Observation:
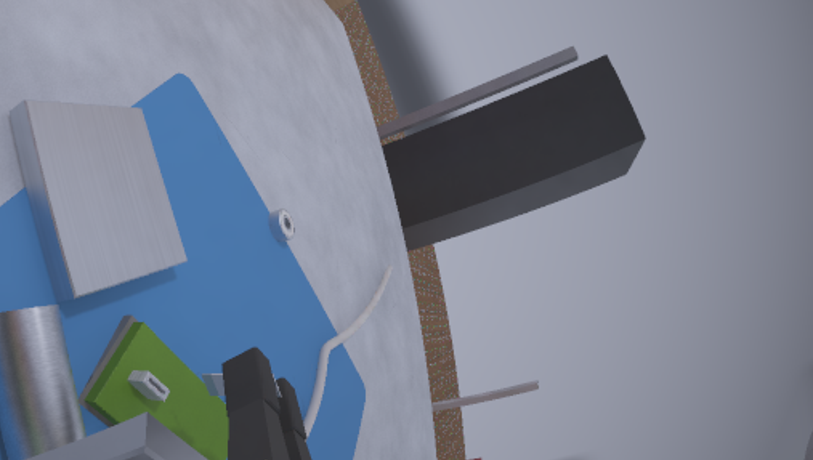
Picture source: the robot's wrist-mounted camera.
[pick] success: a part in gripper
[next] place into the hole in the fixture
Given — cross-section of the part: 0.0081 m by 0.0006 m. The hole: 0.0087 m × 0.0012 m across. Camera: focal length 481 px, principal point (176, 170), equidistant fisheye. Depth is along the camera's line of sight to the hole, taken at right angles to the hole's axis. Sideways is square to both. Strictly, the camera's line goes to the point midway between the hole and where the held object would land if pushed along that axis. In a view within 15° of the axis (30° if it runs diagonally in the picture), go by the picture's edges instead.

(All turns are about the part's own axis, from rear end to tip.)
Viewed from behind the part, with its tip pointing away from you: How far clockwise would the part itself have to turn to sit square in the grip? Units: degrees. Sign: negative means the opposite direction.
-24
